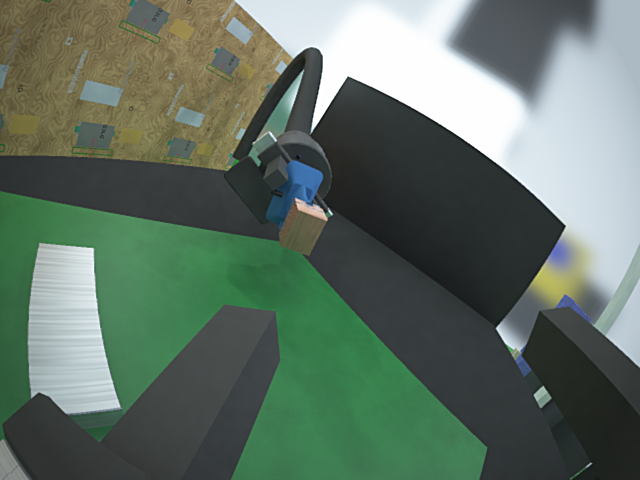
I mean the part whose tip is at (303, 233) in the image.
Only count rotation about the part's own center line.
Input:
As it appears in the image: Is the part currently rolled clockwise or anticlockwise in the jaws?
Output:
Anticlockwise

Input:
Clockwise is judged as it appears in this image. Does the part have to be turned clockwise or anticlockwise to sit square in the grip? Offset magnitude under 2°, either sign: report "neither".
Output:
Clockwise

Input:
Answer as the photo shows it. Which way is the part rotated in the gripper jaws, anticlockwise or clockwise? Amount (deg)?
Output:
29.2° anticlockwise

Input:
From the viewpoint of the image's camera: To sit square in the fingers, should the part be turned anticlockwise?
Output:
No
